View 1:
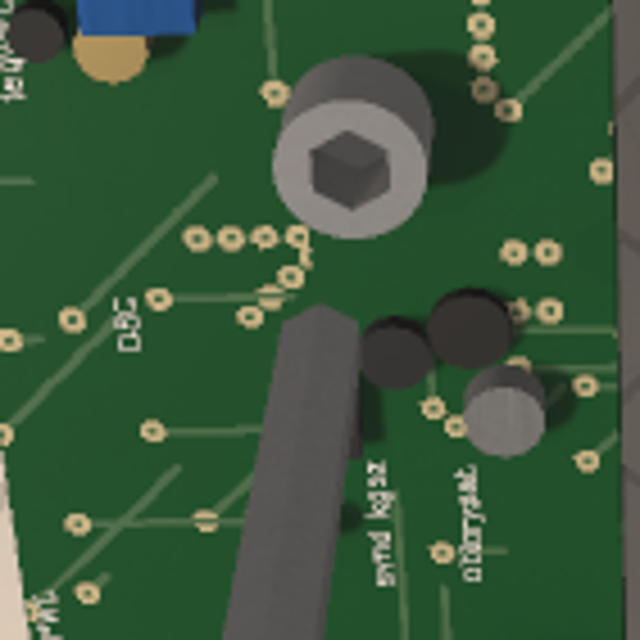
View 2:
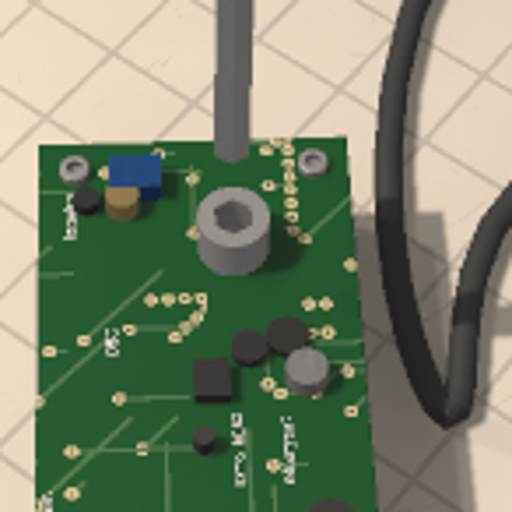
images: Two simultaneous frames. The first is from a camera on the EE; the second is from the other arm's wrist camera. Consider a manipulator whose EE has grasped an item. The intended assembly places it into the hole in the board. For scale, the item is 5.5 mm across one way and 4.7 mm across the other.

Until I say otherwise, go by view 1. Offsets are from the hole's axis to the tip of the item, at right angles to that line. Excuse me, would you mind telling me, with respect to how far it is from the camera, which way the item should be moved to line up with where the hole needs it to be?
Nearer the camera

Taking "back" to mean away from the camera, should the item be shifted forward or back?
forward

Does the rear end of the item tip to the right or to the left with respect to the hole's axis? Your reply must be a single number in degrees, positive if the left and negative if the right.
-0.5
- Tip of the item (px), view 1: [322, 339]
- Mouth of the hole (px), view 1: [350, 170]
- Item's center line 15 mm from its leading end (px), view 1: [301, 466]
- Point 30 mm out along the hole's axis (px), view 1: [309, 391]
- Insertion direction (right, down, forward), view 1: [-0.01, -0.49, 0.87]
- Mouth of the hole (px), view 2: [233, 216]
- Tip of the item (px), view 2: [231, 149]
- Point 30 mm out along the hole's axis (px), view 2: [234, 86]
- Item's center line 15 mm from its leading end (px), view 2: [233, 80]
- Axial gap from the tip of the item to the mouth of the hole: 19.4 mm
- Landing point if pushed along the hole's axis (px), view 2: [231, 230]
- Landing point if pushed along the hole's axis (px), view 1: [347, 202]
